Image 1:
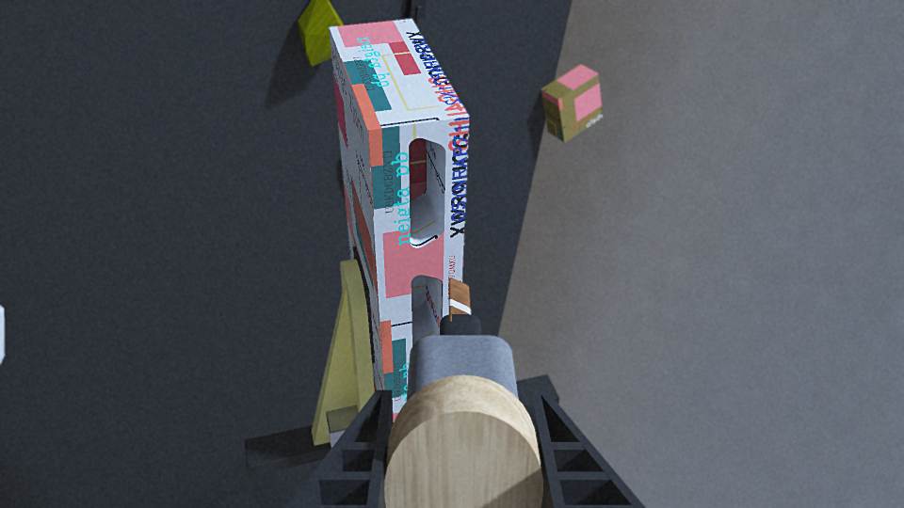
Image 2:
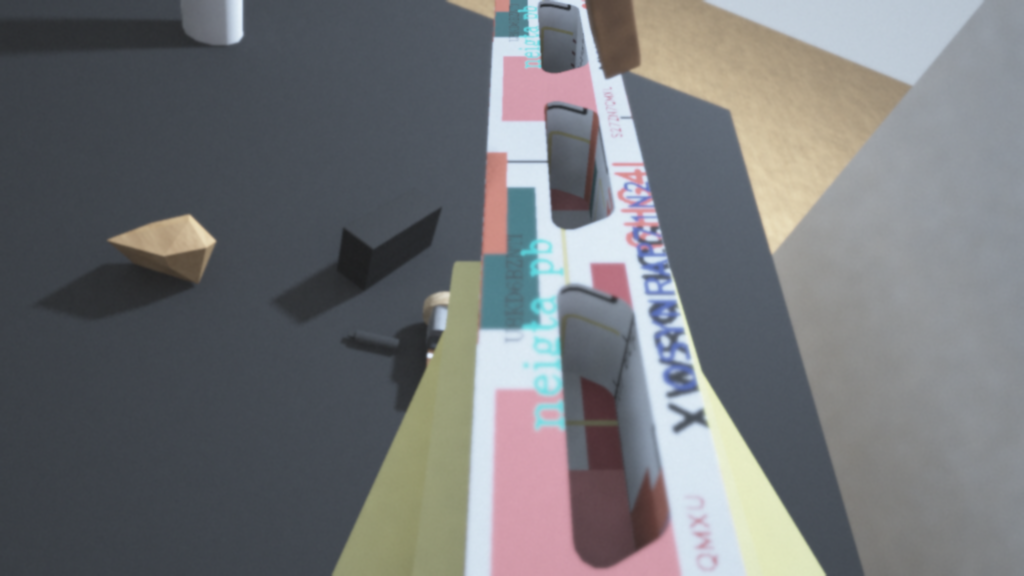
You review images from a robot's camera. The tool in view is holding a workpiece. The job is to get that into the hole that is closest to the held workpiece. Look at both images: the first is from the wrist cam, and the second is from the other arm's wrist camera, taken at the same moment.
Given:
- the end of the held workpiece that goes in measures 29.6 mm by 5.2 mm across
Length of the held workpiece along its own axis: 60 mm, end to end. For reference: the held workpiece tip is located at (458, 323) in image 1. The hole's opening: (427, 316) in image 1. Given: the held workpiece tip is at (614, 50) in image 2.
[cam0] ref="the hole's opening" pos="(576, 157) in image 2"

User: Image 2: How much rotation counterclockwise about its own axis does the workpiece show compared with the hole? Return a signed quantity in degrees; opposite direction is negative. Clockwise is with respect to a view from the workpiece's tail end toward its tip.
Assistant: -1
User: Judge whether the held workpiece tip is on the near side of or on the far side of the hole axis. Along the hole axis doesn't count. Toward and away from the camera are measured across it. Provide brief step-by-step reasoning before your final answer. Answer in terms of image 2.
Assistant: Image 2: tip at (614, 50), hole at (576, 157)
Image 1: tip at (458, 323), hole at (427, 316)
Let g be the gap along the axis, d the offset away from image 2's camera, and s the offset to the right in image 2
s ≈ 3.9 mm
In image 2 it looks 15.7 mm out along the axis: 0.83 g + 0.56 d - 0.01 s = 15.7
In image 1 it looks 4.5 mm out along the axis: 0.74 g - 0.62 d + 0.25 s = 4.5
Solving: g = 12.6 mm, d = 9.4 mm
So: far side
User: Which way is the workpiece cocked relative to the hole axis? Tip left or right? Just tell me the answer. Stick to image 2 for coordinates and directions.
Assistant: right
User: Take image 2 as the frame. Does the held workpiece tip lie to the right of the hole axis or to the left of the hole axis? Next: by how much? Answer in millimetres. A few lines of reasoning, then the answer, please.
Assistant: Tip at (614, 50), hole at (576, 157)
Gap along the axis ≈ 12.6 mm
Pushed straight in, it lands at (604, 126)
Its miss has a component of 24.5 px right
Scale that way ≈ 6.36 px/mm
Offset = 24.5 / 6.36 = 3.9 mm
So: right, 3.9 mm
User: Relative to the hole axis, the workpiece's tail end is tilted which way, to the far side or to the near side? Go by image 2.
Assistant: far side
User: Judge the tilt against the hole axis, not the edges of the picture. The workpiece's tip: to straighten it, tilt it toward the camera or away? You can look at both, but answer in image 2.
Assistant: Away, by 12°.
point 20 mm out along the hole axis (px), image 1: (446, 369)
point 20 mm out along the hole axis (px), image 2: (588, 26)
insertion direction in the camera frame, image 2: [0.00, 0.68, 0.74]
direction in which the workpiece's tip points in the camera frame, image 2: [0.27, 0.81, 0.53]
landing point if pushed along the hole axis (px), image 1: (445, 291)
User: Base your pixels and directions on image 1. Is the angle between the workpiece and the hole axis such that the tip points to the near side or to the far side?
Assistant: far side
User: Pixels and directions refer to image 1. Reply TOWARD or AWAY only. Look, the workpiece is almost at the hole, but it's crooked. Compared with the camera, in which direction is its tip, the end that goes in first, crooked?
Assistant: AWAY
